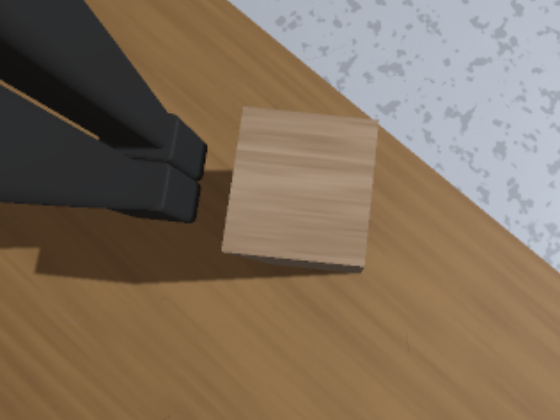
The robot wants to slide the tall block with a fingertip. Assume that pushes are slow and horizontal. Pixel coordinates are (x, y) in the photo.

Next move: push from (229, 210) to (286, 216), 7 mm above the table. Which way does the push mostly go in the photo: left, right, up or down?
right

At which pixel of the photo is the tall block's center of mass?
(313, 206)

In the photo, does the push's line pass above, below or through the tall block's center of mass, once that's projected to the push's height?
Through it

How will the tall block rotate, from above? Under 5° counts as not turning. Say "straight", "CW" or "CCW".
straight
